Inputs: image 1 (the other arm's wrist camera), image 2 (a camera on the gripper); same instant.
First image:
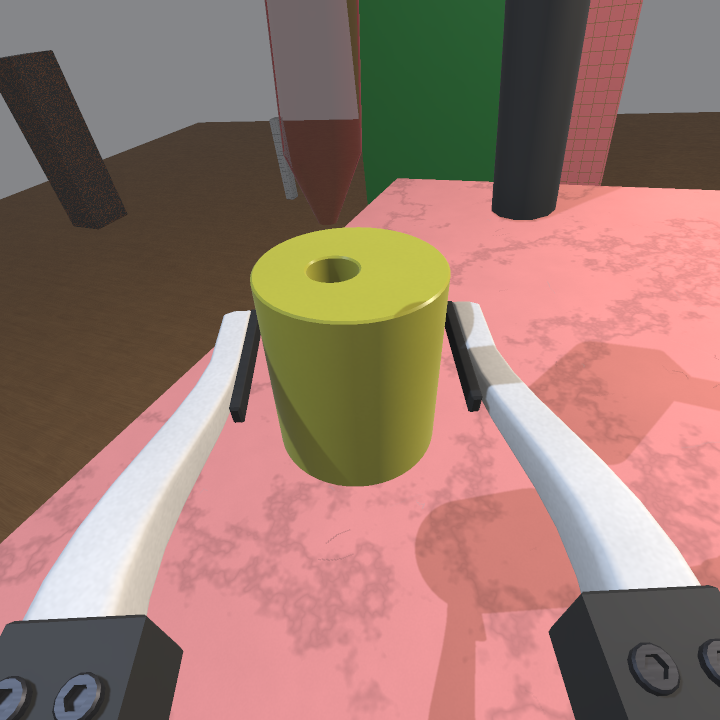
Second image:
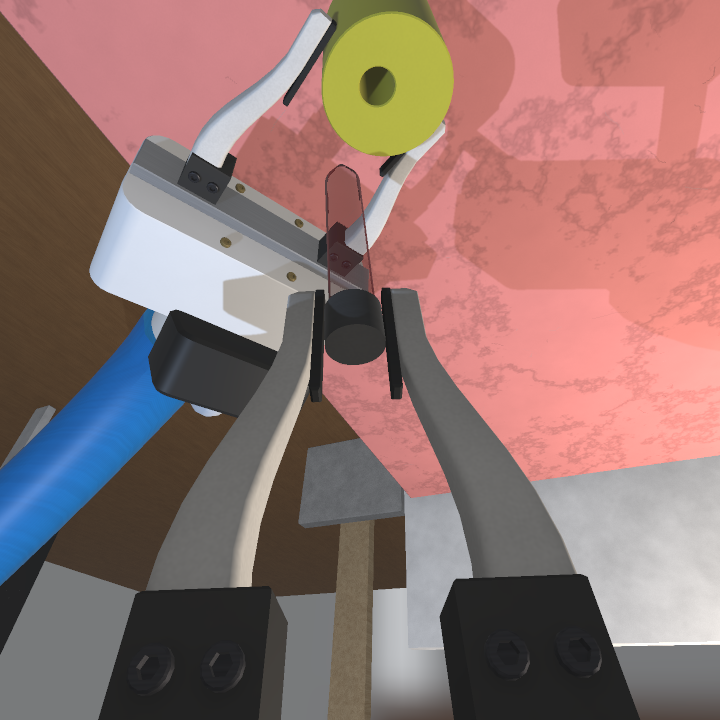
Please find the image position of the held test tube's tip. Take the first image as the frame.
(327, 221)

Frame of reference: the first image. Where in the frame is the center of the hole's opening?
(332, 268)

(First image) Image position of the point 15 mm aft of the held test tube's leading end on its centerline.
(320, 115)

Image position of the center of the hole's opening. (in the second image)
(377, 87)

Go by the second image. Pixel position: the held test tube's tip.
(341, 168)

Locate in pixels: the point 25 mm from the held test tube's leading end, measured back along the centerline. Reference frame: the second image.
(344, 208)

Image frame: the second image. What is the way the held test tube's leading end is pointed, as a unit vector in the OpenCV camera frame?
[-0.07, -0.77, 0.64]

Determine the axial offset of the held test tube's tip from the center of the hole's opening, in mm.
19.5 mm

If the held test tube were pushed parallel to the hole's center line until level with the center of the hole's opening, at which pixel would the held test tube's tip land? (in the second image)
(340, 139)

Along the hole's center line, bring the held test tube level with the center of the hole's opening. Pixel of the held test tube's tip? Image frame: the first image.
(335, 323)

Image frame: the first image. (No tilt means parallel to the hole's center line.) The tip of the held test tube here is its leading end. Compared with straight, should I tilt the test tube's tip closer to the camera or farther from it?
Farther from the camera.

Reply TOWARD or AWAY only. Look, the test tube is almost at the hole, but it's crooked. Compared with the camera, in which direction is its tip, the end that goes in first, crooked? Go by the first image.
TOWARD

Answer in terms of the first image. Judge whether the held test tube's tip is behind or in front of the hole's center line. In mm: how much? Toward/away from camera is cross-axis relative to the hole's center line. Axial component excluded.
In front, 21.7 mm

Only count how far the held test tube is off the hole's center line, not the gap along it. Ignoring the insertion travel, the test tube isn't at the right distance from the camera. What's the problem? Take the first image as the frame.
It's too close to the camera.
